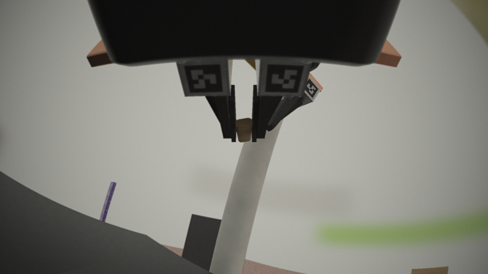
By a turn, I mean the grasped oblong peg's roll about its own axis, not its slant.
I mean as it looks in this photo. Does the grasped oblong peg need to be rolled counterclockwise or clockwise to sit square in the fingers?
Clockwise
